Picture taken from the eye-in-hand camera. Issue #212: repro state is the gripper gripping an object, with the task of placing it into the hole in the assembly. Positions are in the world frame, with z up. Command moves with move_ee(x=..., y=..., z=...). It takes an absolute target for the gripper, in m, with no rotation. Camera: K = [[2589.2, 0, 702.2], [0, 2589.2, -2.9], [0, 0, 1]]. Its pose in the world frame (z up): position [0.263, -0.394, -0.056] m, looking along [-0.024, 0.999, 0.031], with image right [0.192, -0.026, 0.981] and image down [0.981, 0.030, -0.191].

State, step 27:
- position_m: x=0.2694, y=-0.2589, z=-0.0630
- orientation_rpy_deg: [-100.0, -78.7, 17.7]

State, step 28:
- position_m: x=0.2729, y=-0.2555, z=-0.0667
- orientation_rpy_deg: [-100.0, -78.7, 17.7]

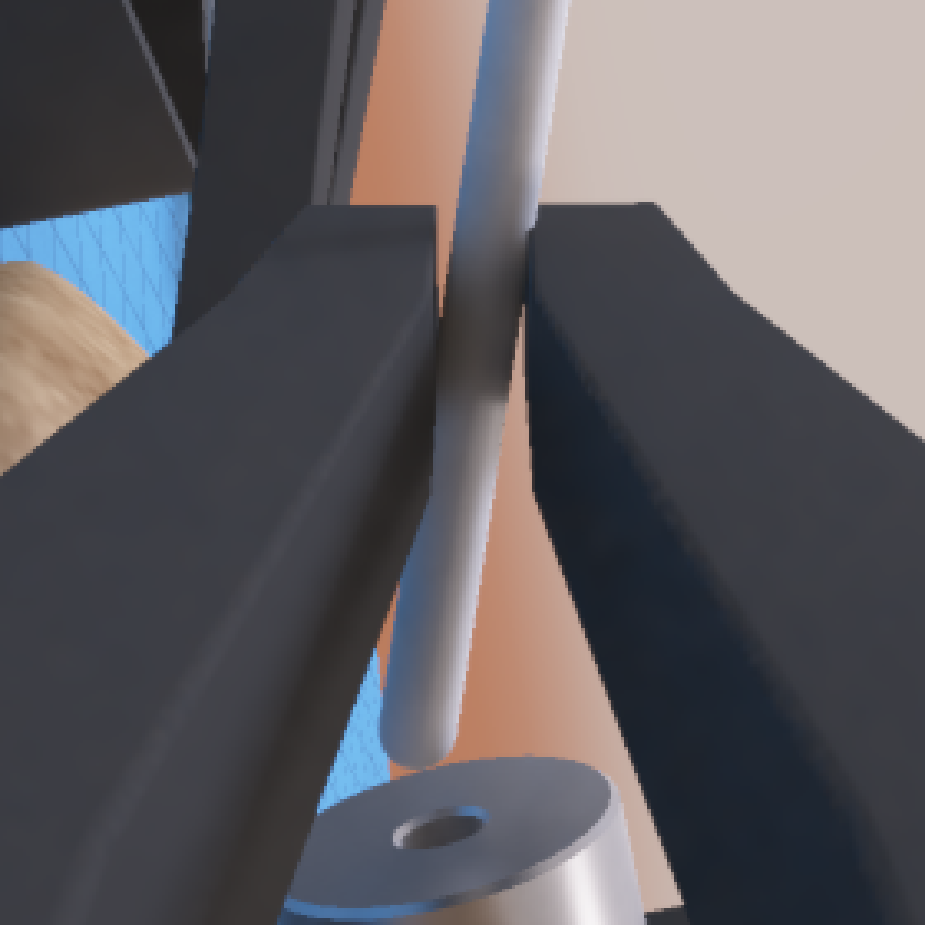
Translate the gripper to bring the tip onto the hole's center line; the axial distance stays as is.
move_ee(x=0.2730, y=-0.2564, z=-0.0657)
